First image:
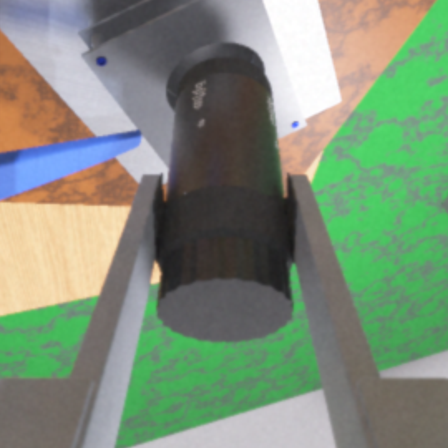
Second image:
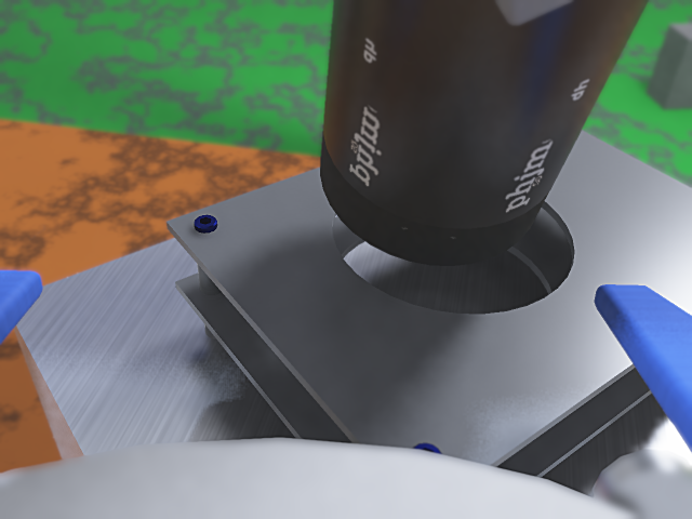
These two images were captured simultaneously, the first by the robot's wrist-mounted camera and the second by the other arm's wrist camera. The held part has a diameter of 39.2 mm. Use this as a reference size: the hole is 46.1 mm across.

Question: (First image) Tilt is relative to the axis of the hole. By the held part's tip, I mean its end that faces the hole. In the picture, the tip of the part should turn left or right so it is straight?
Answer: left
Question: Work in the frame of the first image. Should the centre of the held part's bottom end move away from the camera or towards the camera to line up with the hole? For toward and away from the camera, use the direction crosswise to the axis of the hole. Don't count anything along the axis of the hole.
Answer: away
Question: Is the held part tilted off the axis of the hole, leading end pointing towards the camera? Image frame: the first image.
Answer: no
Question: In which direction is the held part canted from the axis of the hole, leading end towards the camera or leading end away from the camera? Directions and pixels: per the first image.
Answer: away
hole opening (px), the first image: (216, 85)
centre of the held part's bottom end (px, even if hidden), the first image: (224, 92)
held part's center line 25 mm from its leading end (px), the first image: (224, 134)
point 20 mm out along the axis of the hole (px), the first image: (230, 115)
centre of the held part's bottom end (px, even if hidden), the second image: (429, 179)
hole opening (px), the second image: (452, 229)
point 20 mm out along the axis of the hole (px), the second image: (468, 138)
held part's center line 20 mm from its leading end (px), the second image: (453, 96)
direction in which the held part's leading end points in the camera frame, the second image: [-0.09, 0.56, 0.83]
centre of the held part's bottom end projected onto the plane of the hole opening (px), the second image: (421, 234)
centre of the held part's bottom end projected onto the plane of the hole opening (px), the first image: (216, 74)
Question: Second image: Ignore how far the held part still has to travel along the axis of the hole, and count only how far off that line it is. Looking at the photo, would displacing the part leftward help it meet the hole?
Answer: No
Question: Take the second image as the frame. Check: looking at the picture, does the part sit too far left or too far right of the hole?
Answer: Too far left
